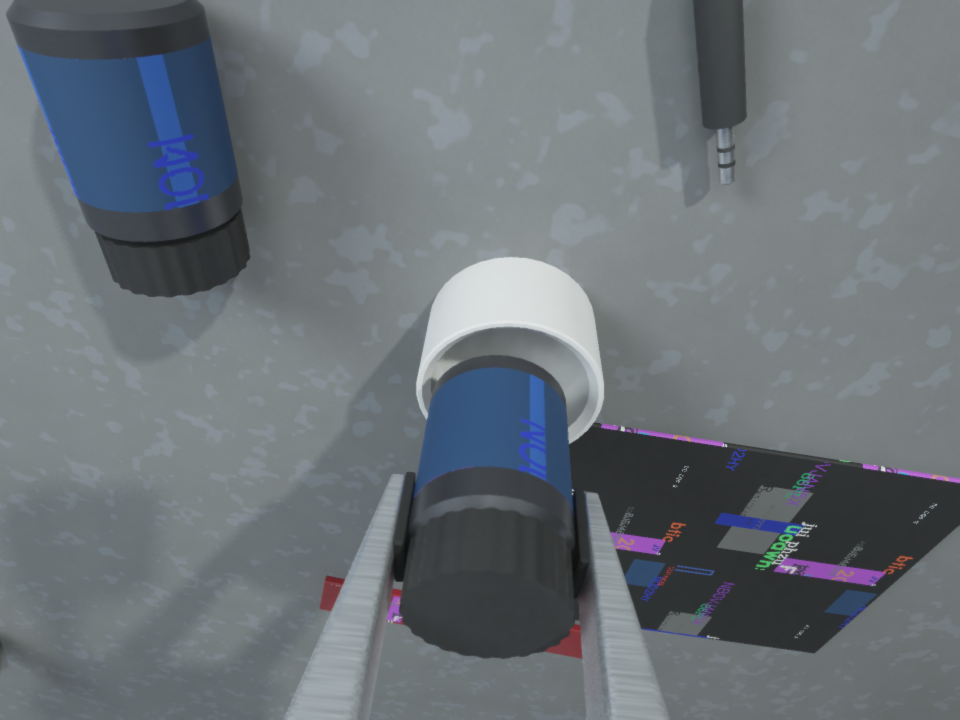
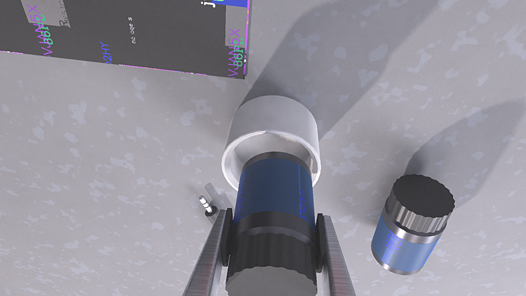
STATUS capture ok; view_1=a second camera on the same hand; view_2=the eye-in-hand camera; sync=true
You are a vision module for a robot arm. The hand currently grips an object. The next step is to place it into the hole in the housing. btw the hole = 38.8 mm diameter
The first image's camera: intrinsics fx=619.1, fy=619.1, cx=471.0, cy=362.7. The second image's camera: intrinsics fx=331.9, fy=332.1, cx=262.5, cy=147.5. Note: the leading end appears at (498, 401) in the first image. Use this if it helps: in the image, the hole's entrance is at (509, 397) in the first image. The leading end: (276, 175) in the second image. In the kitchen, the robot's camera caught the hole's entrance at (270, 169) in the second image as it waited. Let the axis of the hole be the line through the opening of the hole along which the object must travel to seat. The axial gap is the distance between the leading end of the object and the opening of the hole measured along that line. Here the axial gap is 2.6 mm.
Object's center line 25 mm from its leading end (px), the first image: (493, 484)
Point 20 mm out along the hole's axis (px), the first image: (507, 460)
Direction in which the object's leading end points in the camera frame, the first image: [0.07, -0.65, 0.76]
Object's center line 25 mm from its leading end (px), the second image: (274, 219)
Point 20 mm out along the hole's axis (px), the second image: (268, 203)
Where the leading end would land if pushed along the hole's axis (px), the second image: (276, 171)
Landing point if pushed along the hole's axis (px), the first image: (498, 393)
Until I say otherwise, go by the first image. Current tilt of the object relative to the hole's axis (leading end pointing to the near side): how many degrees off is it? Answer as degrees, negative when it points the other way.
0
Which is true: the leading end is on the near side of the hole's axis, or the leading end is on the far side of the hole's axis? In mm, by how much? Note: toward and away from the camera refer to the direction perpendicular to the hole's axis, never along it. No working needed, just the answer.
Near side, 1 mm
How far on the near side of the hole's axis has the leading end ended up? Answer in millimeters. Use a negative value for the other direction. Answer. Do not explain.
1
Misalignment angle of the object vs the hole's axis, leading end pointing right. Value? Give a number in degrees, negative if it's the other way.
0
